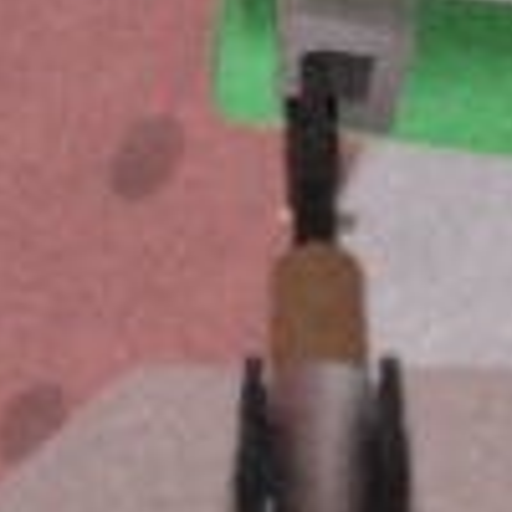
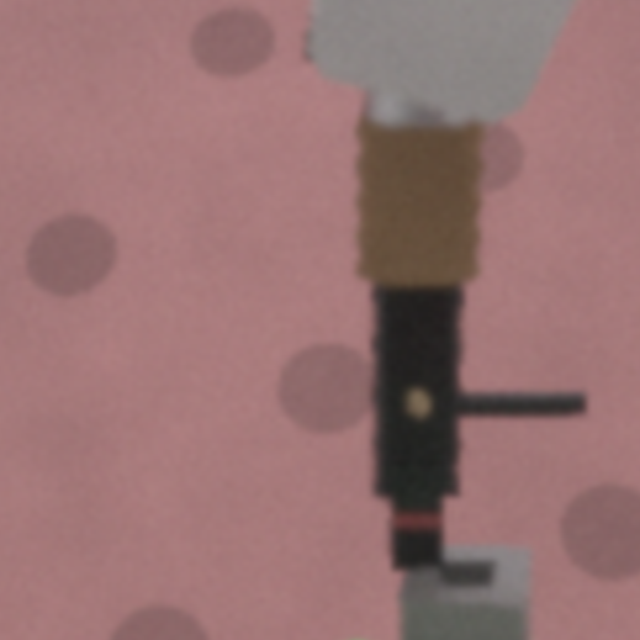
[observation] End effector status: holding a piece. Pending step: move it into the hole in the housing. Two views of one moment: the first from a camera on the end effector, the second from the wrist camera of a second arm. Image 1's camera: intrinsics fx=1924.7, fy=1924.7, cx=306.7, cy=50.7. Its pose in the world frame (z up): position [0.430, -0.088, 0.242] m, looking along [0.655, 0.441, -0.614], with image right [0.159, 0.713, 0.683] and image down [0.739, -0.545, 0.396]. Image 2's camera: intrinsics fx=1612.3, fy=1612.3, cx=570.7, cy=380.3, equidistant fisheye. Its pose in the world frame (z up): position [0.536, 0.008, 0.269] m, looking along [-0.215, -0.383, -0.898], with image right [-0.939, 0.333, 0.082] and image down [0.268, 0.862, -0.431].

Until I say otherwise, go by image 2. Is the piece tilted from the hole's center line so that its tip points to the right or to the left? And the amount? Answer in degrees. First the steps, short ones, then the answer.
Tip at [416, 558]
30 mm back along its center line: [419, 152]
If it were straight, that would be at [405, 150]
The difference has a component of 14.2 px to the right
At about 15.2 px/mm, that's 14.2 / 15.2 = 0.9 mm
Its tail end leans asin(0.9 / 30) = 2° that way, so its tip points to the left
=> 2° left
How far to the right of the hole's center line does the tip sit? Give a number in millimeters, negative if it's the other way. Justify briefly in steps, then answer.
Tip at [416, 558], hole at [466, 573]
Gap along the axis ≈ 0.2 mm
Pushed straight in, it lands at [416, 561]
Its miss has a component of 50.0 px to the left
Scale that way ≈ 13.9 px/mm
Offset = 50.0 / 13.9 = 3.6 mm
=> -3.6
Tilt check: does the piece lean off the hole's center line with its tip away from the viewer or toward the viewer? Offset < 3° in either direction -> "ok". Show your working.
If it were straight, the piece would be seen about 63° from end-on
It's seen about 62° from end-on
Its tail end leans 63 - 62 = 1° toward the viewer, so its tip points away from the viewer
=> ok
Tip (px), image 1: [310, 118]
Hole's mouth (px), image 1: [342, 76]
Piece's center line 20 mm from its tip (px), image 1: [316, 282]
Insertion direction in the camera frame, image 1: [0.01, -0.51, 0.86]
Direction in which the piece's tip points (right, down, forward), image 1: [-0.02, -0.49, 0.87]
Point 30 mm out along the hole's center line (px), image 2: [460, 160]
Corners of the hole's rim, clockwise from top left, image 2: [441, 559], [496, 561], [492, 587], [435, 585]
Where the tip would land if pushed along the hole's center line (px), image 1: [310, 116]
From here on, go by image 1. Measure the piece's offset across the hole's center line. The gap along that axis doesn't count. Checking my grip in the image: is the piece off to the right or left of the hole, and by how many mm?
Left, 2.3 mm
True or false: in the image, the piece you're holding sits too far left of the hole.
True
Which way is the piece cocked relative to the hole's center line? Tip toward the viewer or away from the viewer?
Away
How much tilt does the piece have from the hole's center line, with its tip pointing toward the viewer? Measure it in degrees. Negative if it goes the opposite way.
-2
